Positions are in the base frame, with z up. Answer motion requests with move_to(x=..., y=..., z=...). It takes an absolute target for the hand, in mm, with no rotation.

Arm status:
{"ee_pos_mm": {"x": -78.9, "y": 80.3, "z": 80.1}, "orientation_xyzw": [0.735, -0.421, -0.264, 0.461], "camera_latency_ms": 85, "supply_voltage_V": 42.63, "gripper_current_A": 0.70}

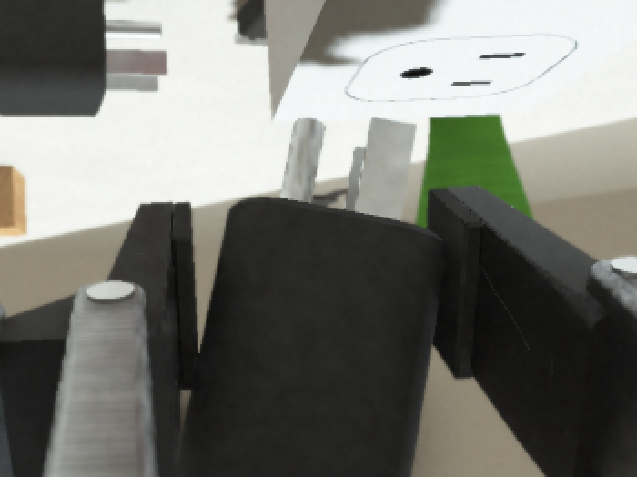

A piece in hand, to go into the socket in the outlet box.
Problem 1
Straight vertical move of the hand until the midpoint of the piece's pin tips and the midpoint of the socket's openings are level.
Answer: move_to(x=-78.9, y=80.3, z=69.5)
